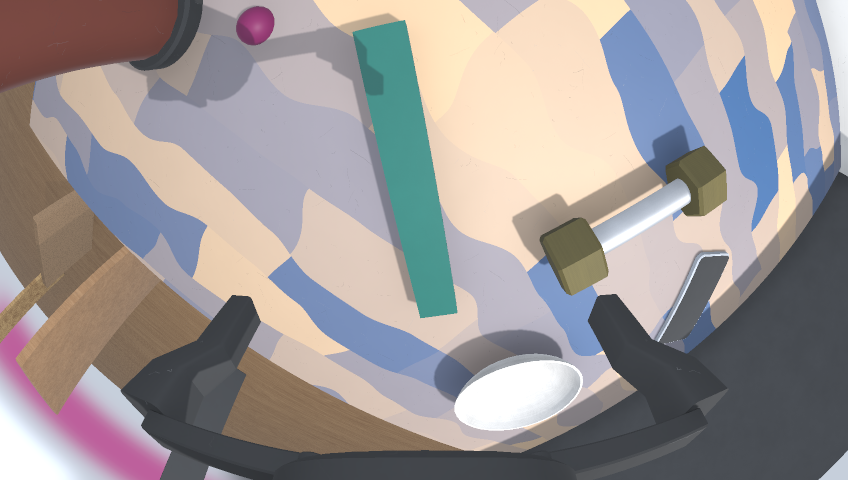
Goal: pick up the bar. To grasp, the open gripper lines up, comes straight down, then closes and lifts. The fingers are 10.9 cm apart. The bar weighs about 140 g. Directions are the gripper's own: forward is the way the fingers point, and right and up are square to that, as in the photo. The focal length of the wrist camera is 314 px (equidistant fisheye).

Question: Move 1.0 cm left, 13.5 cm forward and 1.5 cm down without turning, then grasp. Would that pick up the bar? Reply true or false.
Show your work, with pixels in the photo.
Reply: Open fingertips: (333, 198) and (488, 197)
Their height above the table: 2.2 cm
Way in: clear.
Between the pads: nothing. They close 0.3 cm short of it.
Answer: false

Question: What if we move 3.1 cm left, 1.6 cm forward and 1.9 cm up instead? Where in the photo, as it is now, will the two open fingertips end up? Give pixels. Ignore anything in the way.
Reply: (193, 237) and (498, 235)

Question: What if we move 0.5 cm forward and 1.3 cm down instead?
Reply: (273, 326) and (575, 326)
